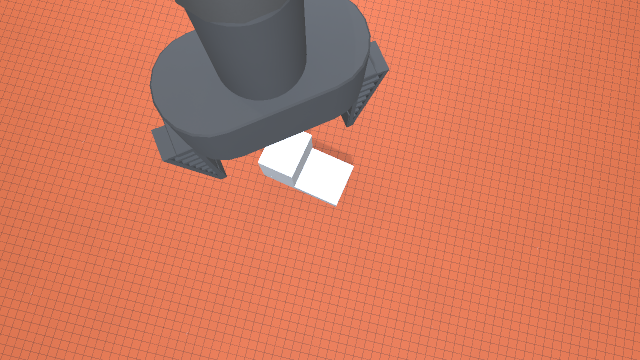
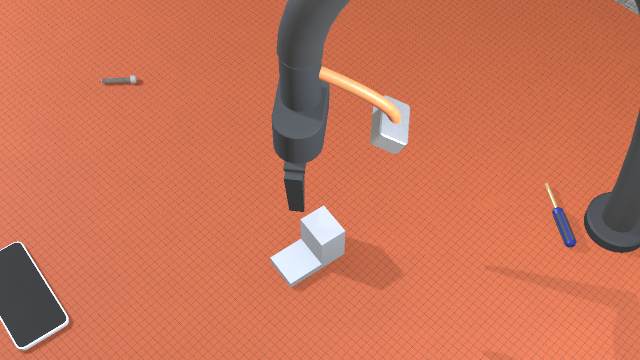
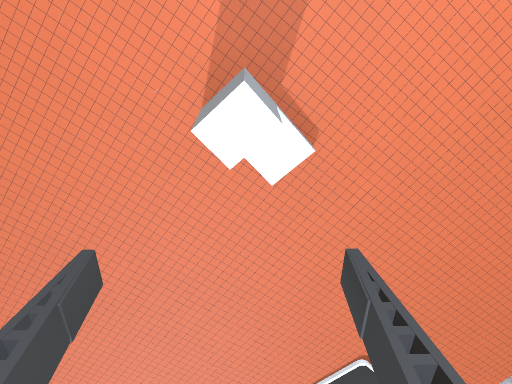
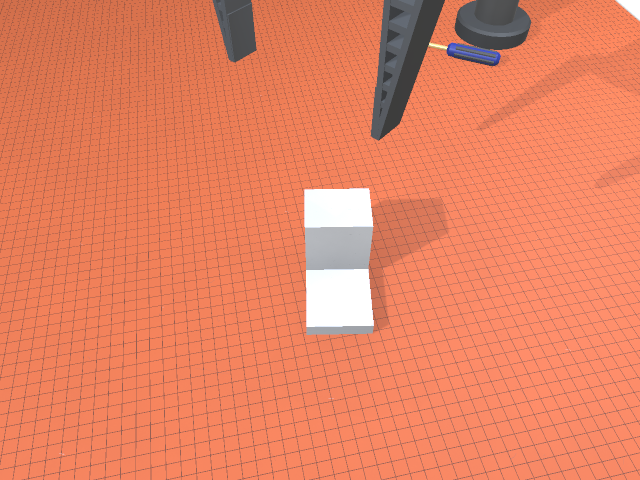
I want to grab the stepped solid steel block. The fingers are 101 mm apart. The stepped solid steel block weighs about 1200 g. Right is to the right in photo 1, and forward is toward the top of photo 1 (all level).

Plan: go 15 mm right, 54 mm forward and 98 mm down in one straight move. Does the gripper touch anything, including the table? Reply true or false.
false
